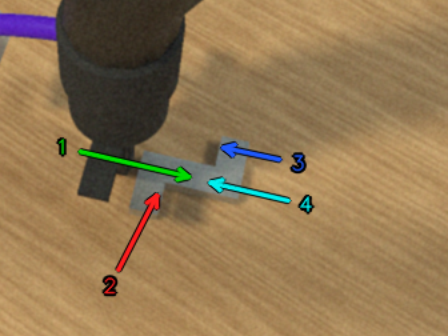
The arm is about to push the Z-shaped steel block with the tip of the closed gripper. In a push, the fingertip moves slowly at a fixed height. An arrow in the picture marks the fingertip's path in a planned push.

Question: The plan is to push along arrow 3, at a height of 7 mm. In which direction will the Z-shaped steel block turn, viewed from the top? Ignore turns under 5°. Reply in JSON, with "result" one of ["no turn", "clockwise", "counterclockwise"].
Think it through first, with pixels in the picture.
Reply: The push goes from (279, 159) to (223, 147).
In the picture, it goes mostly left.
The center of mass is at (189, 177).
The push's line passes above the center of mass.
Pushing left, above the center of mass, turns it counterclockwise.
Answer: {"result": "counterclockwise"}
